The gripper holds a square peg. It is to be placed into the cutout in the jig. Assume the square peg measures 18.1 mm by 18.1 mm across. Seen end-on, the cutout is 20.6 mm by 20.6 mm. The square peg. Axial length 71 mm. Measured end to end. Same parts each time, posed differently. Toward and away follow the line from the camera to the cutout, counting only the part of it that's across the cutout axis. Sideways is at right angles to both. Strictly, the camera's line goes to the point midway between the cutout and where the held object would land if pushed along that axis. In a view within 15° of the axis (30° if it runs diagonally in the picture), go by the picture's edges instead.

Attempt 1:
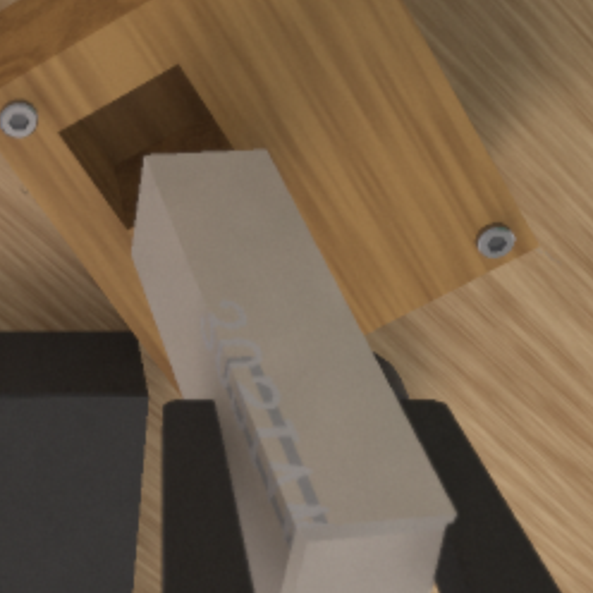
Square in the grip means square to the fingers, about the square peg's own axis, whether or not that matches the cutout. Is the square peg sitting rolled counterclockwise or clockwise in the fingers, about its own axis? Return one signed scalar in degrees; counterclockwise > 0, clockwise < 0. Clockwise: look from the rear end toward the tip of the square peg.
-4

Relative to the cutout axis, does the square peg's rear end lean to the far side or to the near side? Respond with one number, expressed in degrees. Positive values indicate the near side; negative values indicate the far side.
-8

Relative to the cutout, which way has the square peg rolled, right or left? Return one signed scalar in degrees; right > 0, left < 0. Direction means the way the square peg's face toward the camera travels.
+35

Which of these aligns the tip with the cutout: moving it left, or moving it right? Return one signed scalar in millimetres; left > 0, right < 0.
+4.3

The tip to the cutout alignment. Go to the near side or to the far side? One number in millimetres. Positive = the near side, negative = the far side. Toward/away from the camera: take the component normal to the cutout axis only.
+5.7

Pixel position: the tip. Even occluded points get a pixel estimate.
(195, 198)

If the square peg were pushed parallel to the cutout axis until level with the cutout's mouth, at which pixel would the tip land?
(188, 173)

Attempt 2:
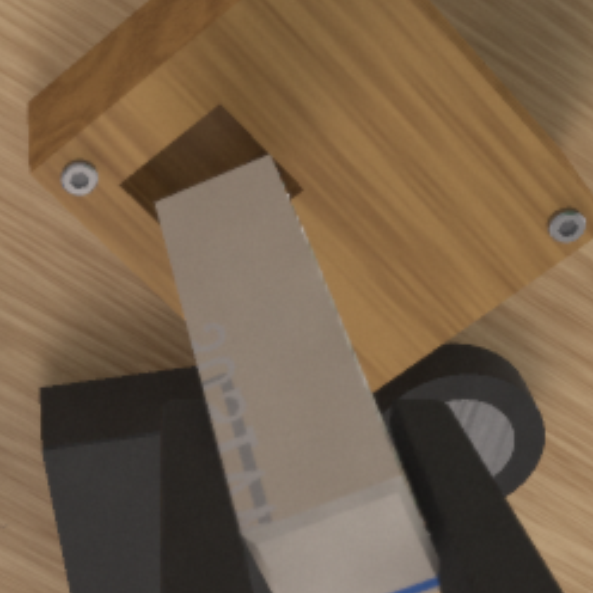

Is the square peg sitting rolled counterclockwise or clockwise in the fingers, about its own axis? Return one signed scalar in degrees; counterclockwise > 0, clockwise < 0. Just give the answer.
+24

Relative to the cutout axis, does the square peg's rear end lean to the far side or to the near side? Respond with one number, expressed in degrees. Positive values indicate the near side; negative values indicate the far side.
-3

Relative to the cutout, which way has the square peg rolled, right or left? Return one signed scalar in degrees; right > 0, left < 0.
+18

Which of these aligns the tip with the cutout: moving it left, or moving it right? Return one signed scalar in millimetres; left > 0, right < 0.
+1.8

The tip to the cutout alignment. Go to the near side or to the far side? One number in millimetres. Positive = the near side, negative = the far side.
-1.1

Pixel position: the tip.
(232, 221)

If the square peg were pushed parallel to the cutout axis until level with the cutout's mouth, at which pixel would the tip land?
(221, 178)

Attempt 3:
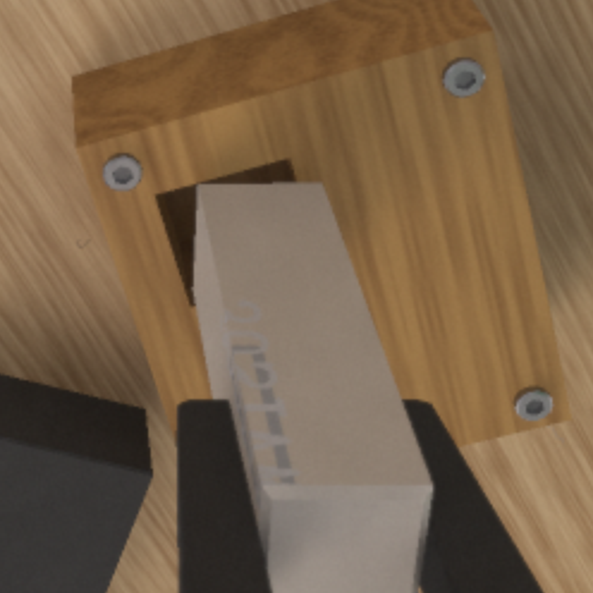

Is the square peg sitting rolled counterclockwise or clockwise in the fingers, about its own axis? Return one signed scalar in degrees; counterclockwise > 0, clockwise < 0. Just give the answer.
0

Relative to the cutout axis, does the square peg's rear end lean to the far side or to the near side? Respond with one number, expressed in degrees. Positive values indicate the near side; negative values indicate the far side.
0

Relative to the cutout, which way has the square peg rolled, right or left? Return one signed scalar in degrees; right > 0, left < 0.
+17

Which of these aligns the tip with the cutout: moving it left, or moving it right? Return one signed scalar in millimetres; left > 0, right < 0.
+2.4

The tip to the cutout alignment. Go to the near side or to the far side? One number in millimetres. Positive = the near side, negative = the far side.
-0.3

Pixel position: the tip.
(255, 233)

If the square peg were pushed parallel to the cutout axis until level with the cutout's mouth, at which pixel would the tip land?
(254, 229)

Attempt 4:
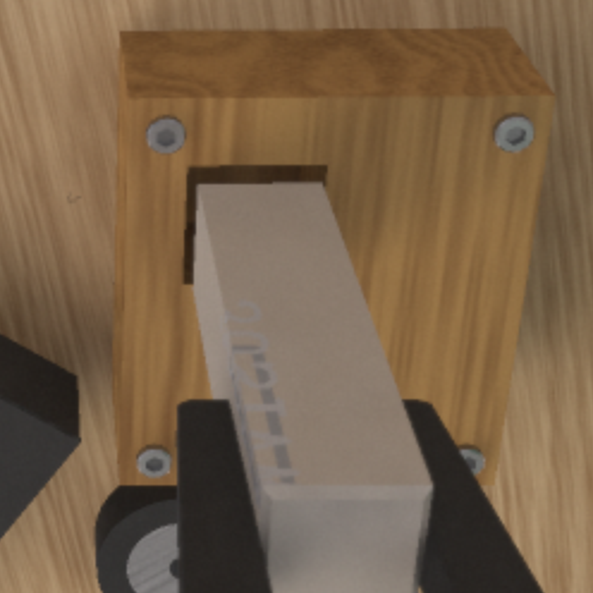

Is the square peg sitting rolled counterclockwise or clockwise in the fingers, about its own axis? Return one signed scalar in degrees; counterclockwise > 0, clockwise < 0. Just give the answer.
0

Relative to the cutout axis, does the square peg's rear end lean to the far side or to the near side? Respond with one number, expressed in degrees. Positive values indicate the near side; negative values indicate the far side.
0

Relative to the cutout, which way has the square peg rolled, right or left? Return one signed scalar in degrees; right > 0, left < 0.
0

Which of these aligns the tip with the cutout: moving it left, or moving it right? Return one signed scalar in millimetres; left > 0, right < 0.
0.0

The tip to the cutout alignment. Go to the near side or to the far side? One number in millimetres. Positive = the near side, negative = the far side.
0.0

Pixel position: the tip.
(255, 233)

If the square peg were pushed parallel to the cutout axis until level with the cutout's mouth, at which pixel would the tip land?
(253, 226)

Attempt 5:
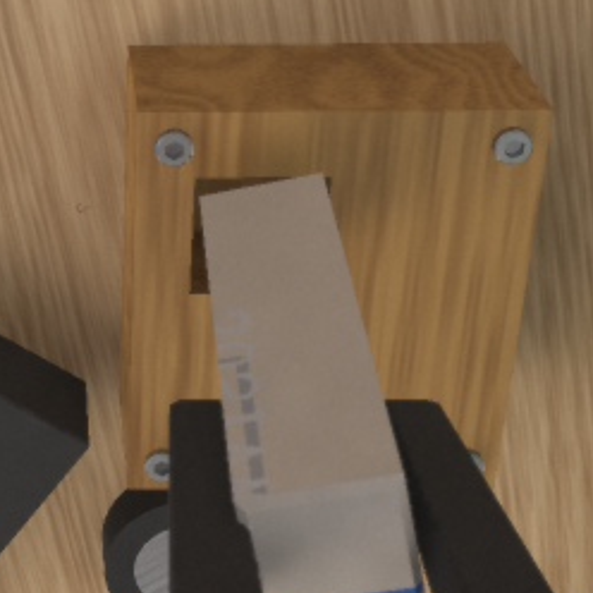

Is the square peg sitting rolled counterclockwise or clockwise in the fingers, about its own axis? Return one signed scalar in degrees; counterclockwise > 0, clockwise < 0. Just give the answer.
+14

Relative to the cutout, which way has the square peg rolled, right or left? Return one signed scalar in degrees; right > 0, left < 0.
-14

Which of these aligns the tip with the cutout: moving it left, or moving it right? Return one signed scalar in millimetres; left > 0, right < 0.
+1.9

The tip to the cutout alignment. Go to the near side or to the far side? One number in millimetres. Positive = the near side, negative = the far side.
-4.1

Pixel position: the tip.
(270, 233)

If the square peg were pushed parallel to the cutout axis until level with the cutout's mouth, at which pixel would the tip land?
(264, 211)

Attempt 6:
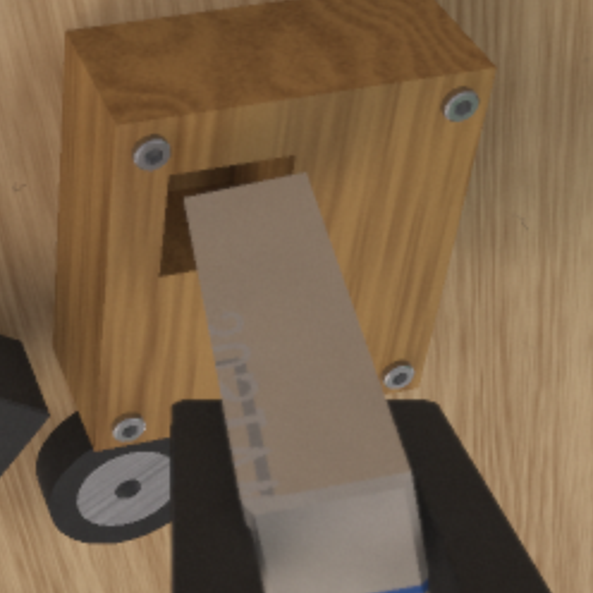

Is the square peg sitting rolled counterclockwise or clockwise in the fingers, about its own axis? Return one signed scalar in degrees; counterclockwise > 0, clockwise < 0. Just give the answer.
+13

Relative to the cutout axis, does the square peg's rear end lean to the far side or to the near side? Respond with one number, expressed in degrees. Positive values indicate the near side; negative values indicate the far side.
+17

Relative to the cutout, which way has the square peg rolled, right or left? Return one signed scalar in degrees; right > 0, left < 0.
-13

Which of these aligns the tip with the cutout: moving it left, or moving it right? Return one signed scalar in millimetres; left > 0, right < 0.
+2.4

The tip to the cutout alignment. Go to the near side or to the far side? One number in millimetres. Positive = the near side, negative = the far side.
-4.1

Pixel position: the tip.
(254, 233)

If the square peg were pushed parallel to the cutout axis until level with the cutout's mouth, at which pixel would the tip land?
(229, 193)
